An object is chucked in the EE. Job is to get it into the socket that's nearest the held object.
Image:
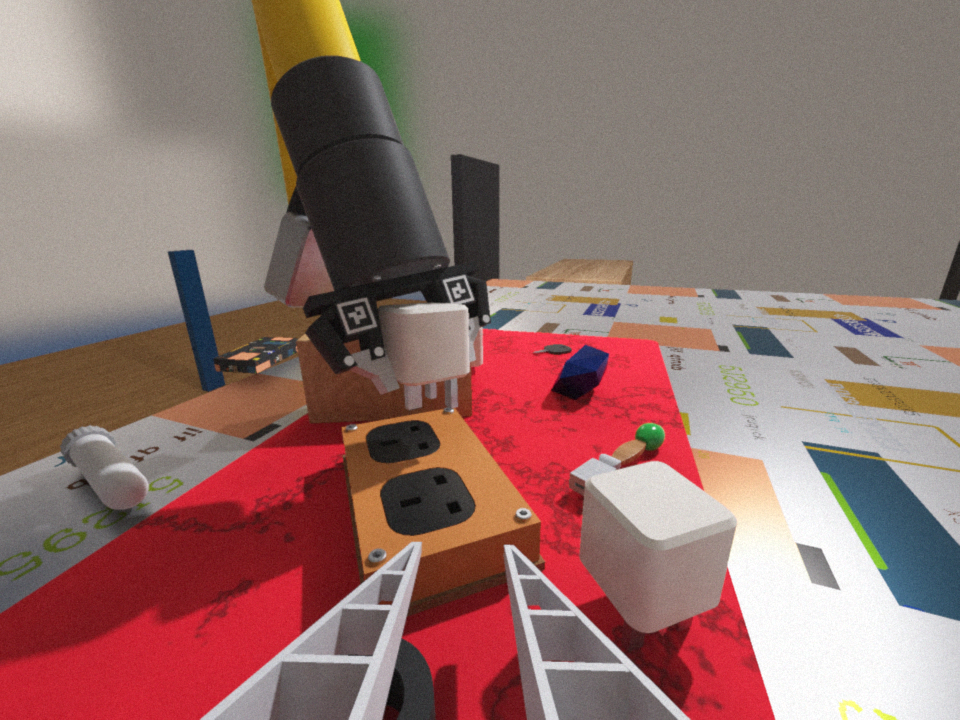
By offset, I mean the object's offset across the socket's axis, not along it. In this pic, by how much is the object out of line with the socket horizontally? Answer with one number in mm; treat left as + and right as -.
-14.5 mm
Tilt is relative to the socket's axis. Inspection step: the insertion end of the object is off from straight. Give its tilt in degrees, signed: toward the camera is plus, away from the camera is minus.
7.3°
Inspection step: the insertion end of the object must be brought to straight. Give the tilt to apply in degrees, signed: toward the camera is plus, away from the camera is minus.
-7.3°
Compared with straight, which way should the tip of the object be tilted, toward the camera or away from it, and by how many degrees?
Away from the camera, 7.3°
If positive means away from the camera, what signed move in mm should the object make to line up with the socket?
+7.0 mm
